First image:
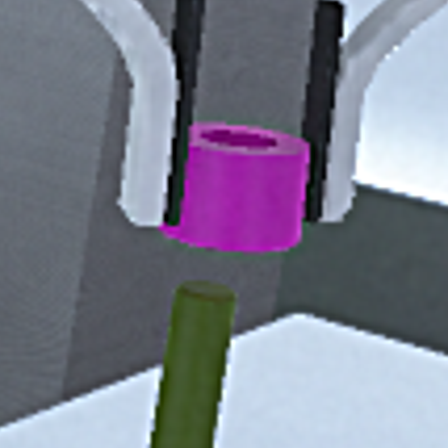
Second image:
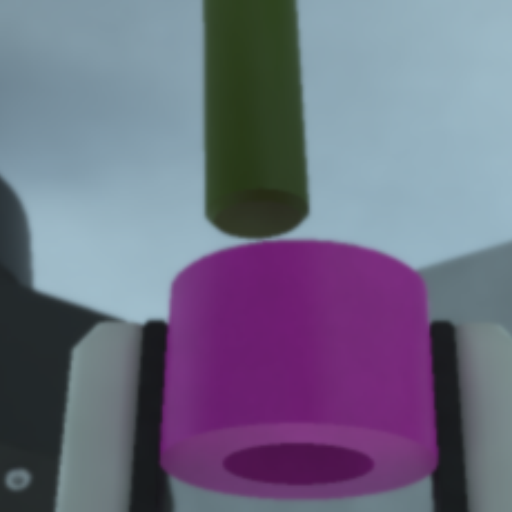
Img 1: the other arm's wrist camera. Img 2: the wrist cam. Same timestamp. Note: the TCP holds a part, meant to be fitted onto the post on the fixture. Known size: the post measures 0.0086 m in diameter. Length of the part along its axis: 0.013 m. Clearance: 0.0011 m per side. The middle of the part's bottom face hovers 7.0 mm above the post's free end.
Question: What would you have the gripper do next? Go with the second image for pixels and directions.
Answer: Tilt the part's tail end 2.9° right, pivoting on its leading end. Shift the part 3 mm left and 2 mm farther from the camera. Then guide it straight on.
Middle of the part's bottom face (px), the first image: [228, 233]
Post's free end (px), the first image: [207, 287]
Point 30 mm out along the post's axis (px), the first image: [242, 67]
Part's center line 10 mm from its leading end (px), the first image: [236, 160]
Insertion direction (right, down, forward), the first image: [-0.16, 0.99, 0.00]
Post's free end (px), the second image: [257, 220]
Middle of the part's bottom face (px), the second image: [298, 291]
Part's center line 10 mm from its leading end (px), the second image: [298, 422]
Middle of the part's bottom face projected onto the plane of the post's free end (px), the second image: [294, 208]
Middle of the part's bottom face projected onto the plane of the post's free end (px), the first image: [220, 284]
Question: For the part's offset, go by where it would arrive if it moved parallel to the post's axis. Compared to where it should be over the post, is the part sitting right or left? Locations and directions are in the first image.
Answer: right
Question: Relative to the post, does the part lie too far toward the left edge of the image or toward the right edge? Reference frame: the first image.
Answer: It lies too far toward the right edge.
